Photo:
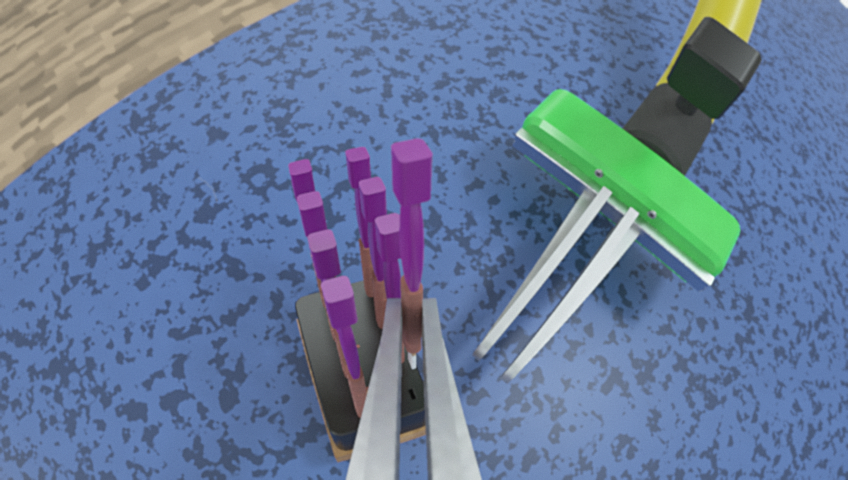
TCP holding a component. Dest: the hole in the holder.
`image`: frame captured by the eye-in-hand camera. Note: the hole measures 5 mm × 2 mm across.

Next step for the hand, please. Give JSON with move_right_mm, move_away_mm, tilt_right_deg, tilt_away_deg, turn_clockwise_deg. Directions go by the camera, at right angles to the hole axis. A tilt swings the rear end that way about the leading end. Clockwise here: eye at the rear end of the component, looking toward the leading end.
{"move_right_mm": 0.0, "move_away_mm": 0.0, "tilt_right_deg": 0, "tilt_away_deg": 0, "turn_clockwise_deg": 0}
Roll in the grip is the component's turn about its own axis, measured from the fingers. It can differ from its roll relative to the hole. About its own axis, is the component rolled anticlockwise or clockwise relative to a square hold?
anticlockwise
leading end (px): (412, 363)
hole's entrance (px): (412, 393)
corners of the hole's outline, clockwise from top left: (407, 389), (412, 388), (416, 398), (412, 399)
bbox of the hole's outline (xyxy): [407, 388, 416, 399]
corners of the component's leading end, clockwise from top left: (408, 359), (411, 358), (415, 368), (412, 369)
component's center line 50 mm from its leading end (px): (411, 276)
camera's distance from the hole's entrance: 19.8 cm
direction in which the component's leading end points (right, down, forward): [-0.02, 0.70, 0.72]
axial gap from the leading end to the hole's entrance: 25 mm
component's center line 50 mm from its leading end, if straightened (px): (411, 276)
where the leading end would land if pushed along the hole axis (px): (412, 393)
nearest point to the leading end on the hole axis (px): (412, 363)
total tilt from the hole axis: 0.1 degrees
